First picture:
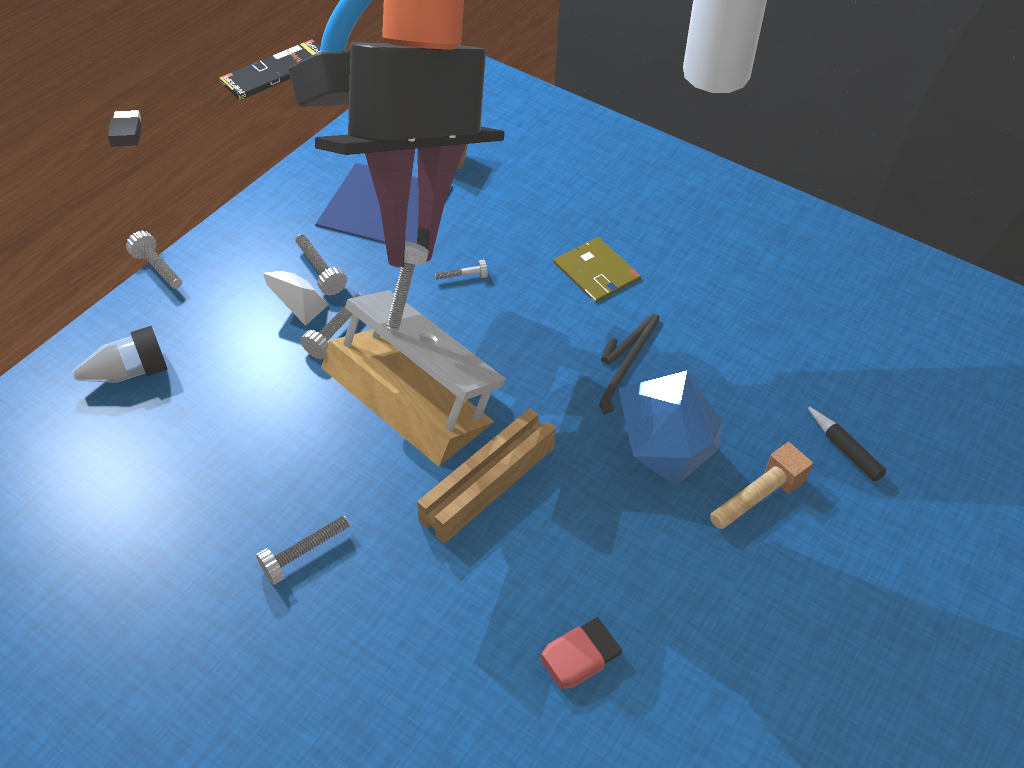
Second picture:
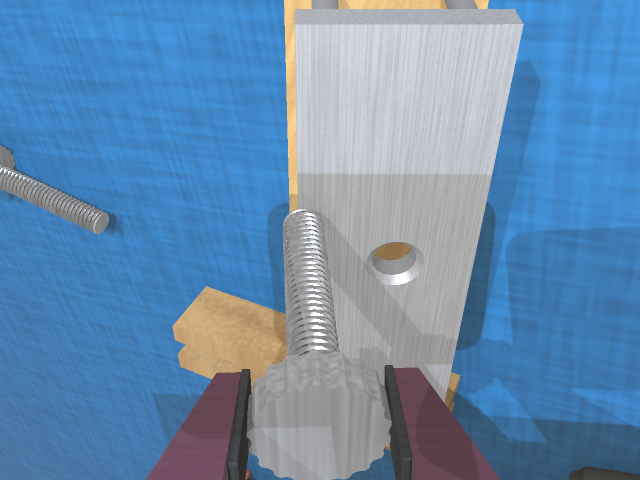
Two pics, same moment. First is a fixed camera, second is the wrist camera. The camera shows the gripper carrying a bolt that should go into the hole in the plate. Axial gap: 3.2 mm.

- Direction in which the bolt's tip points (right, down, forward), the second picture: [-0.06, -0.56, 0.82]

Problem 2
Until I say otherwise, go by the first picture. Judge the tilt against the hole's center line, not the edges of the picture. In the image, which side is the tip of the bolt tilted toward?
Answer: Right

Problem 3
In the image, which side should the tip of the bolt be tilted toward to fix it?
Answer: Left

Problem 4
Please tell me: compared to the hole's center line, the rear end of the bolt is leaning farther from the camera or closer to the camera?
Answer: Farther
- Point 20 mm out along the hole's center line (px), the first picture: (438, 310)
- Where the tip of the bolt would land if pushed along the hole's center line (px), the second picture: (303, 214)

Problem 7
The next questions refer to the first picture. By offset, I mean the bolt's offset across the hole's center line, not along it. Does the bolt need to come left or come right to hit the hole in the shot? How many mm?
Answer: Right, 22.2 mm

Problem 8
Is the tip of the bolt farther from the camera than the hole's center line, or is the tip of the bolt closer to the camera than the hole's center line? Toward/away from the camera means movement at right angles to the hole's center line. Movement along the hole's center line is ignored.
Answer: Closer
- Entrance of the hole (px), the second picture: (394, 264)
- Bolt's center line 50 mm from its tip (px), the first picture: (412, 249)
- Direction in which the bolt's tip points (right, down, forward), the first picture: [-0.27, 0.87, 0.41]
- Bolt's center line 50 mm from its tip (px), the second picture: (319, 429)
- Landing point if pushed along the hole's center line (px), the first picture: (391, 332)
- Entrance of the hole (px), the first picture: (428, 338)
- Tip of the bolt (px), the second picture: (303, 224)
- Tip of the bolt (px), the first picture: (392, 327)
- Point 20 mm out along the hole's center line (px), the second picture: (406, 336)

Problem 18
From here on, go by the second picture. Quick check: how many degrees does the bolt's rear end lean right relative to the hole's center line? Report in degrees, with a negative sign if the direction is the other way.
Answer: 3

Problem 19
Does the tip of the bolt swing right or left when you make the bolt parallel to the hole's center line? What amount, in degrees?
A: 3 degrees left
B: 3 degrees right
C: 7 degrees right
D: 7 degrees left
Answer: B
